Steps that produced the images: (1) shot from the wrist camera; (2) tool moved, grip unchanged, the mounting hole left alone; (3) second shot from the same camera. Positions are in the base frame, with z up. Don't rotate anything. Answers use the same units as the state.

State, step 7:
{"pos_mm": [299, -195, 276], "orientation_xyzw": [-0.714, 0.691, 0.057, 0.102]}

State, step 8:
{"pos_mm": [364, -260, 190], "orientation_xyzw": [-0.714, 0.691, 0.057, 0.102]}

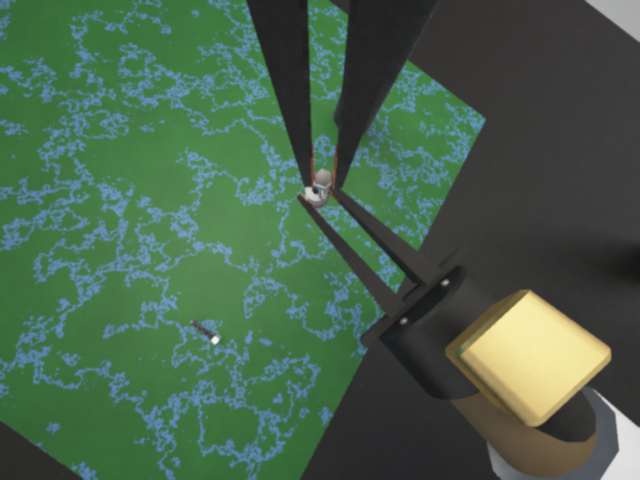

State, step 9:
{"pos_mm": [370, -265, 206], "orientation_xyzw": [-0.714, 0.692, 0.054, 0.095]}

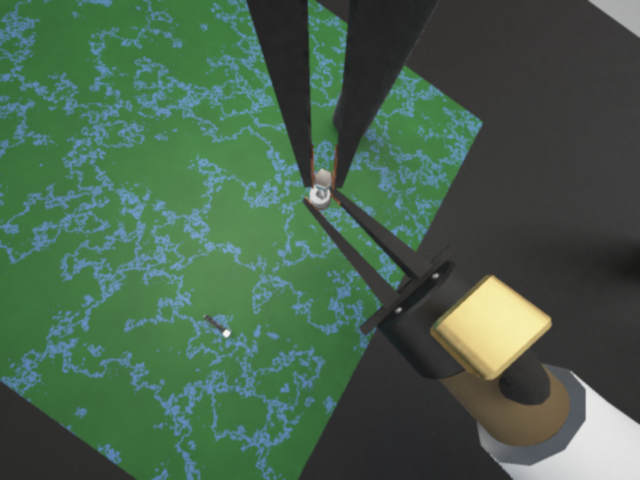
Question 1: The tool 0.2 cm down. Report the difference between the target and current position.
[0, 0, -2]
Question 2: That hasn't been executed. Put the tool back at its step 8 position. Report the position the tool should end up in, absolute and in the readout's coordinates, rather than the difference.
[364, -260, 190]
